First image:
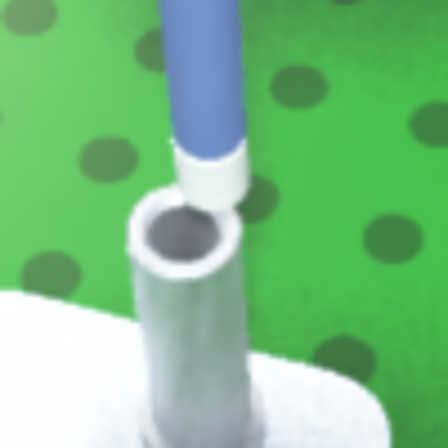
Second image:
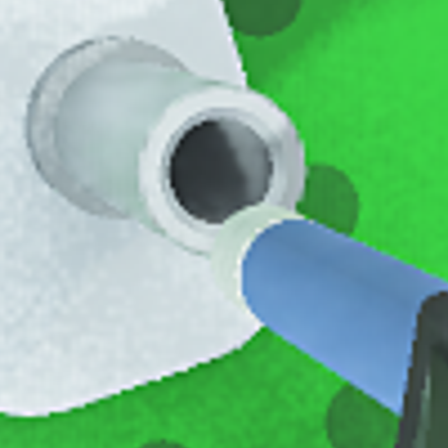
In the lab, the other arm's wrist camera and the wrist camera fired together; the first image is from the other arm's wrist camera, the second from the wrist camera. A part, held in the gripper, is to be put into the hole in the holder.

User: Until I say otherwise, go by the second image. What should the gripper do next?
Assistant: Move the part 5.4 mm toward the top of the picture. Then slide it straight in.
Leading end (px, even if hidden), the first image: (213, 186)
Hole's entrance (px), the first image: (183, 228)
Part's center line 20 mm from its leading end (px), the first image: (205, 77)
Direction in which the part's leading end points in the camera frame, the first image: [0.00, 0.49, 0.87]
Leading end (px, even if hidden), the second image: (260, 257)
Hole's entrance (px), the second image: (223, 172)
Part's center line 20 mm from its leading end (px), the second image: (329, 295)
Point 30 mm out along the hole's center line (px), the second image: (319, 213)
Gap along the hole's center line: 12.8 mm
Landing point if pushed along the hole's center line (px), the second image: (223, 236)
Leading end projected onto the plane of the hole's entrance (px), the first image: (218, 248)

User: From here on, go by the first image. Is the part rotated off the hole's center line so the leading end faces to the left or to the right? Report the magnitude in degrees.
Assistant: 0°
